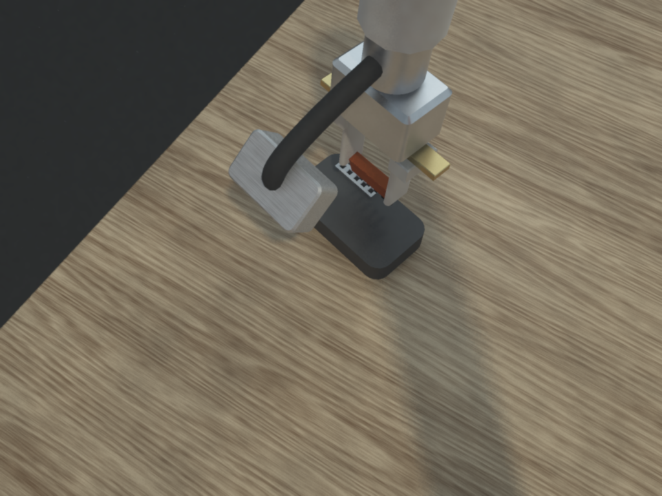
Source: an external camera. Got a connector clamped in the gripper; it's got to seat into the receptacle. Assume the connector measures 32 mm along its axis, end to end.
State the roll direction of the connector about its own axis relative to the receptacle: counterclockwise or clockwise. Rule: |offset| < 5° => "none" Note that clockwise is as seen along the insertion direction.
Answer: none
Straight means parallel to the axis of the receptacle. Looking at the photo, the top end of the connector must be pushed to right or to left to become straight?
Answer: right
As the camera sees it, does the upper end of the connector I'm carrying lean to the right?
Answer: No
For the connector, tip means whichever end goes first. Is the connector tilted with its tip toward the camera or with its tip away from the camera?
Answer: It's tilted 7.0° with its tip away from the camera.
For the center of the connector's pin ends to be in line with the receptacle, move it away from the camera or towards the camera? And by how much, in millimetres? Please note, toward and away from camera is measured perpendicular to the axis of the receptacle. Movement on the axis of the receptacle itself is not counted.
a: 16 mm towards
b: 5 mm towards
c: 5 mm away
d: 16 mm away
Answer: d
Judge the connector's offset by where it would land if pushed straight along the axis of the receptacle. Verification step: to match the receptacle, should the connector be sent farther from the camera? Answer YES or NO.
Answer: YES
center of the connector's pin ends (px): (376, 191)
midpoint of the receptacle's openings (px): (356, 178)
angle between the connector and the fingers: 14.0°
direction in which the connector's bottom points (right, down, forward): [0.15, 0.38, 0.91]
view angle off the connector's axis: 27.7°
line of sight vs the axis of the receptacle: 34.5°
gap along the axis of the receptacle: 8 mm
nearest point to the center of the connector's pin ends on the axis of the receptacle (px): (357, 172)
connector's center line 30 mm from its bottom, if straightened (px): (379, 168)
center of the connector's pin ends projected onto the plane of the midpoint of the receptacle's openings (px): (375, 197)
